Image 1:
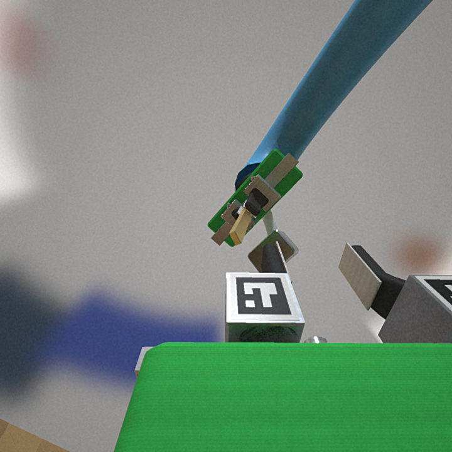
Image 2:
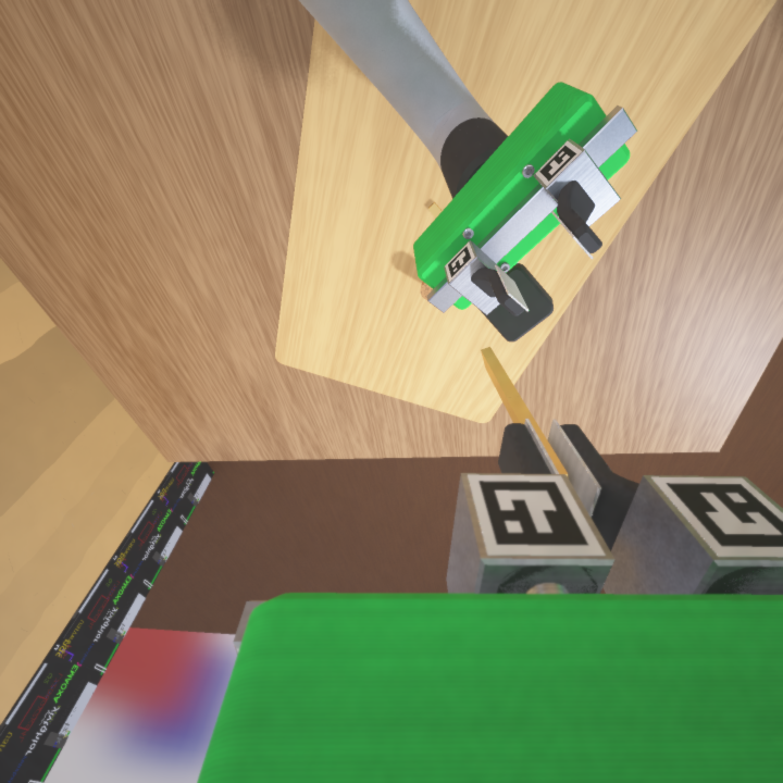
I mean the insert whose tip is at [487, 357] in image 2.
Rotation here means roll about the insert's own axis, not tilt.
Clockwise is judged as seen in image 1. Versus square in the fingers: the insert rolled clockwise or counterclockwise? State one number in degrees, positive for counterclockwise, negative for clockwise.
-21
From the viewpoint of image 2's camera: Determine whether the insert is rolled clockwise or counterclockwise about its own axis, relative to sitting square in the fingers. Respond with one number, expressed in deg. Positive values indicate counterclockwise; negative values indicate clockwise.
21
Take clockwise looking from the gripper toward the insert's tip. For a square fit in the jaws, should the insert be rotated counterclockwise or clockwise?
Clockwise
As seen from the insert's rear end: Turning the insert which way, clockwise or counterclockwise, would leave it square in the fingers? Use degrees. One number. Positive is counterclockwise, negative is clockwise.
-21
